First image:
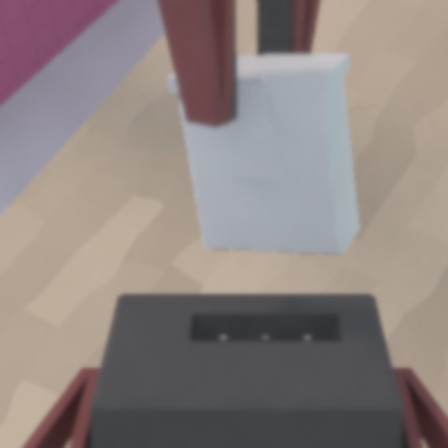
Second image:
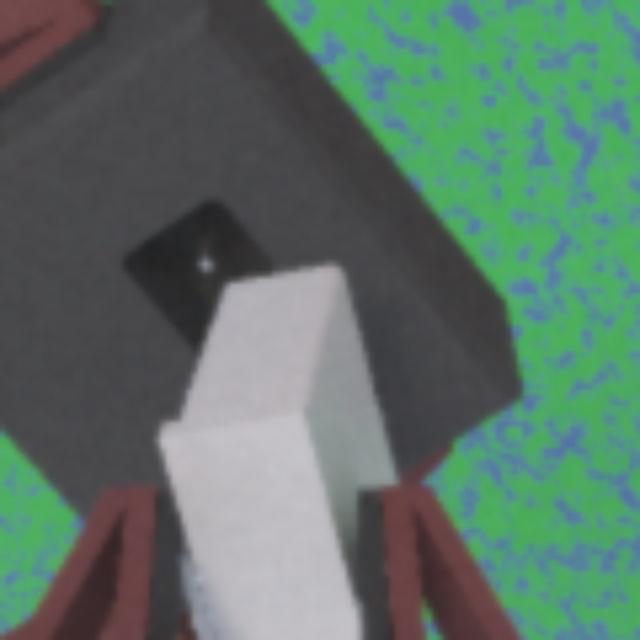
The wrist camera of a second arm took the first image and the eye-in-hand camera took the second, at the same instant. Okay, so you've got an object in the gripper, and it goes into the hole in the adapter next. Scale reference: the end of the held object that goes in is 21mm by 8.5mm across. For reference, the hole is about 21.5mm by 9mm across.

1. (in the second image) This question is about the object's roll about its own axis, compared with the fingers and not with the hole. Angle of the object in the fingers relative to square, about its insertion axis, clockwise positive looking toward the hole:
-14°

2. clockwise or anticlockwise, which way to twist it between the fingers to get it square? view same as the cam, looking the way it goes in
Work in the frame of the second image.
clockwise

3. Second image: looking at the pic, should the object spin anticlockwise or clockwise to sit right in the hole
anticlockwise

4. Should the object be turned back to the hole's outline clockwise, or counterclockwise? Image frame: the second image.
counterclockwise

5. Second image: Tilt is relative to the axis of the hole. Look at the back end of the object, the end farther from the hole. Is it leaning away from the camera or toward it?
Toward it

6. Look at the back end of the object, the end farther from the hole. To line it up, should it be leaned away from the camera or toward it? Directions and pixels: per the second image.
Away

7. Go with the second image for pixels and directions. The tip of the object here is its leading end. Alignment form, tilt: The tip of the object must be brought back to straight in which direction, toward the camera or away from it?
The tip must be brought back 5° toward the camera.

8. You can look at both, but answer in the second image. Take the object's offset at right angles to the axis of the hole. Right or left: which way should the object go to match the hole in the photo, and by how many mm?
Left, 4.3 mm

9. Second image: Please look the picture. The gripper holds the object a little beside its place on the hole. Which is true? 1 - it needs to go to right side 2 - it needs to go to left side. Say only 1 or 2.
2

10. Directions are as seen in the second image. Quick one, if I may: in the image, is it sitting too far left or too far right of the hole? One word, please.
right

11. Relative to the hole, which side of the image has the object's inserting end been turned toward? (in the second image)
Right

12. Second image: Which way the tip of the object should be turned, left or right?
It should be turned to the left.
